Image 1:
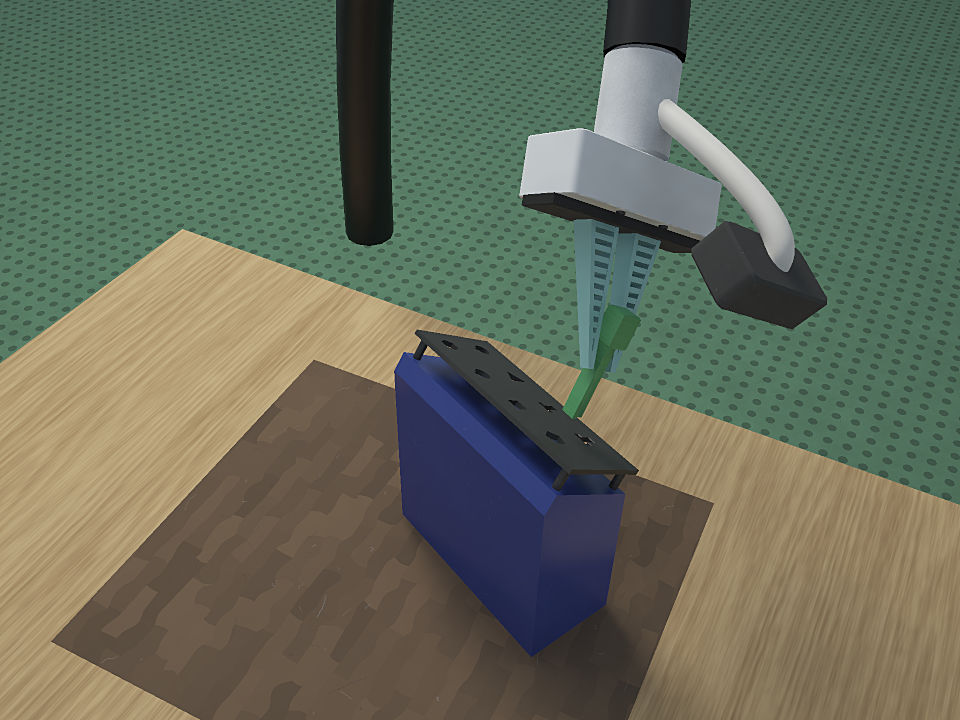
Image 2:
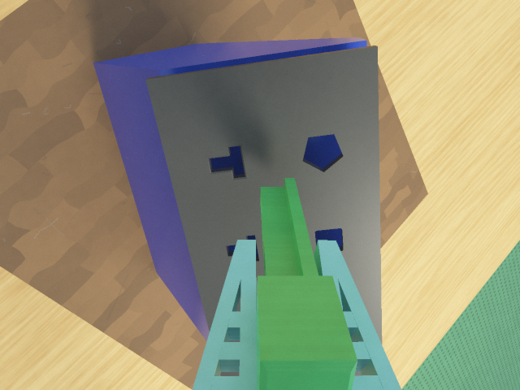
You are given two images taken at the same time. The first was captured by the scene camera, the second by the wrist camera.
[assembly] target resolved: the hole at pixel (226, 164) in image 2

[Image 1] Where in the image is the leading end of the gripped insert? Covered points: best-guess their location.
(573, 414)

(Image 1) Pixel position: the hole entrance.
(586, 439)

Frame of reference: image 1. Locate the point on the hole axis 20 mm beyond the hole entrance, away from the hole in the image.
(604, 410)

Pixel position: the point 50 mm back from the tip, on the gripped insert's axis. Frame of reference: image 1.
(613, 334)

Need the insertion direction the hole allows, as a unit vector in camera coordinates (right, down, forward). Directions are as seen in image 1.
[-0.46, 0.84, 0.28]

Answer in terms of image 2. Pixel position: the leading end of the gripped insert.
(276, 192)

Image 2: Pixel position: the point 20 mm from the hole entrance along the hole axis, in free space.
(217, 191)

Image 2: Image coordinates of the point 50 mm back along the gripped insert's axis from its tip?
(295, 323)

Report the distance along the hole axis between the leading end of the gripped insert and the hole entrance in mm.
11 mm

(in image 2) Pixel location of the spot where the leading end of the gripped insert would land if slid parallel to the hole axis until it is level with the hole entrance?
(276, 177)

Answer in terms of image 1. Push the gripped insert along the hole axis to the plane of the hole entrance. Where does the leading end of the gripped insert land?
(563, 432)

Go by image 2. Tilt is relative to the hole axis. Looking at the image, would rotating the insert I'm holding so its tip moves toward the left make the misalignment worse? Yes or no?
Yes

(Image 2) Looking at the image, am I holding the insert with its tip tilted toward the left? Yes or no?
Yes

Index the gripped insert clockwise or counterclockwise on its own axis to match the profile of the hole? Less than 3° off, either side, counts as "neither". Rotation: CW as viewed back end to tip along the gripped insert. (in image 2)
Counterclockwise

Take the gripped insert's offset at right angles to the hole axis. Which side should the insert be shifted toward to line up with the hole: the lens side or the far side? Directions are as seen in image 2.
the lens side

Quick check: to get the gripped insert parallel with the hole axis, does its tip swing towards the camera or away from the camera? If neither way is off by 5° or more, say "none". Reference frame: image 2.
none
